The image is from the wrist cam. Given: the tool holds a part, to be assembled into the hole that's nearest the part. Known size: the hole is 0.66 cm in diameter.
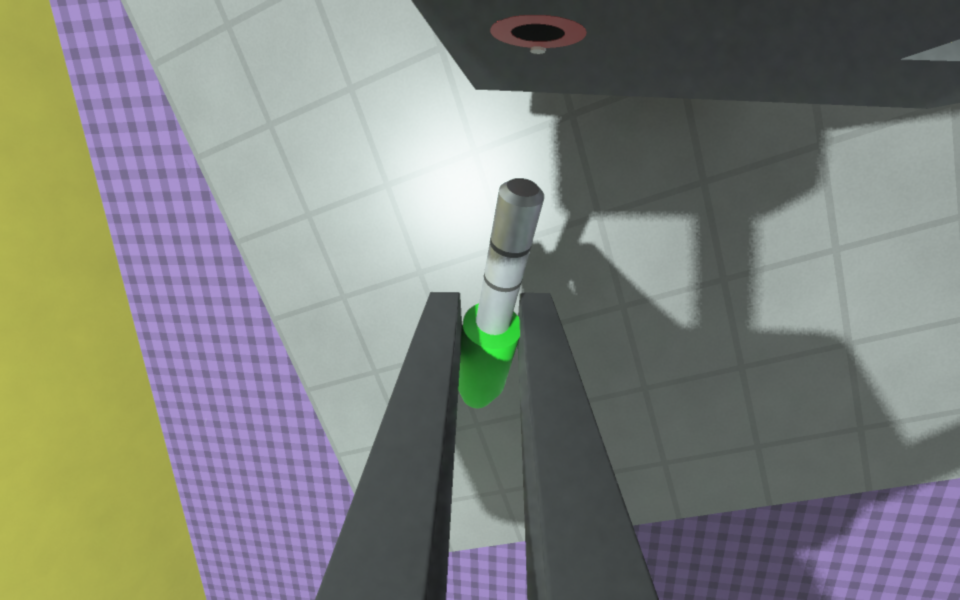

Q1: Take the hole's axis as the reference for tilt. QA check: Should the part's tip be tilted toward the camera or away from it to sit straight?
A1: The tip should be tilted 31° away from the camera.
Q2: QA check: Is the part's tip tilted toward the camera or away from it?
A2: The tip is tilted 31° toward the camera.
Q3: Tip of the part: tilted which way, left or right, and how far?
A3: 6° to the right
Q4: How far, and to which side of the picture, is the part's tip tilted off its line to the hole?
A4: 6° to the right
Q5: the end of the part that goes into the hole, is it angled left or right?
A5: right
